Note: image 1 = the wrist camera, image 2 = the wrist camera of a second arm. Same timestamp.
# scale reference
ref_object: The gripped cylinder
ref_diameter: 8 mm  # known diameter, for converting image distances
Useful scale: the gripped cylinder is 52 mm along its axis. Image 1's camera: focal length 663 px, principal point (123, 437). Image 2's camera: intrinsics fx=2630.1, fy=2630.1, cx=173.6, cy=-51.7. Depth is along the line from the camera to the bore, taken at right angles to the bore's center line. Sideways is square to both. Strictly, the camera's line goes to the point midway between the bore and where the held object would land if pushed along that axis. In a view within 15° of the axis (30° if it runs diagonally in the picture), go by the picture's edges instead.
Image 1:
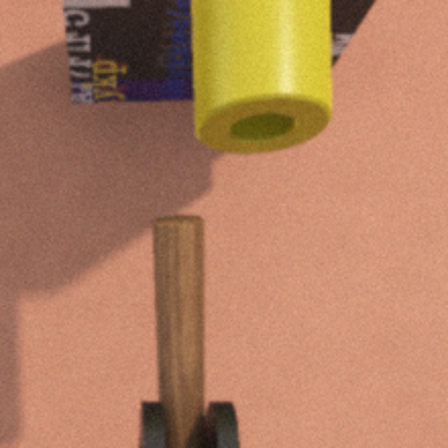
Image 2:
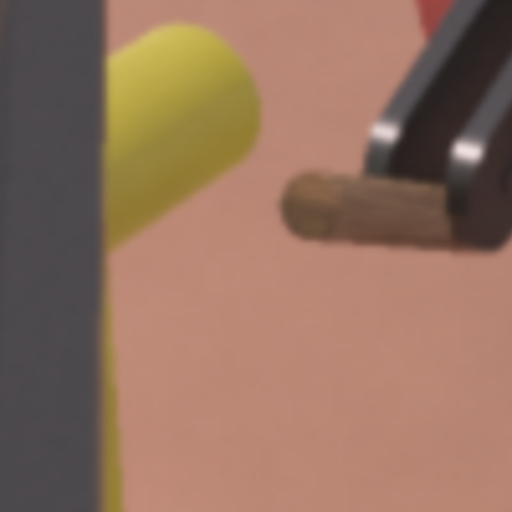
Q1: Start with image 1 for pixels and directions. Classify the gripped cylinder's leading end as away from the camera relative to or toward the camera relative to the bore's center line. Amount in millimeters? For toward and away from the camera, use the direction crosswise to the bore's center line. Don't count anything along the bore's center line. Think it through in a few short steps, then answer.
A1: Image 1: tip at (178, 218), bore at (262, 128)
Image 2: tip at (309, 205), bore at (196, 98)
Let g be the gap along the axis, d the offset away from image 1's camera, and s the offset to the right in image 1
s ≈ -12.1 mm
In image 1 it looks 11.0 mm out along the axis: 0.92 g + 0.38 d + 0.03 s = 11.0
In image 2 it looks 4.3 mm out along the axis: 0.64 g - 0.56 d - 0.53 s = 4.3
Solving: g = 7.3 mm, d = 12.2 mm
Answer: Away, 12.2 mm

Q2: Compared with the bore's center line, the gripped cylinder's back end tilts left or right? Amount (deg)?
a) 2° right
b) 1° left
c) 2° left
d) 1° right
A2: c

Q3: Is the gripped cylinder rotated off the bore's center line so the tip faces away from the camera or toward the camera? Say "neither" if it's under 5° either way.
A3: Toward

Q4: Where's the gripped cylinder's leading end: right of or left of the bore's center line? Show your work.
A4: Tip at (178, 218), bore at (262, 128)
Gap along the axis ≈ 7.3 mm
Pushed straight in, it lands at (176, 170)
Its miss has a component of 86.3 px left
Scale that way ≈ 7.16 px/mm
Offset = 86.3 / 7.16 = 12.1 mm
Answer: Left
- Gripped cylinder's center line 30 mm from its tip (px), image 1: (181, 399)
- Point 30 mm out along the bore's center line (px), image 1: (268, 358)
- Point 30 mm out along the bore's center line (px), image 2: (331, 11)
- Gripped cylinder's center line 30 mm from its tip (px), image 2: (416, 216)
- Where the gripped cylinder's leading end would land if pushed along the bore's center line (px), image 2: (276, 230)
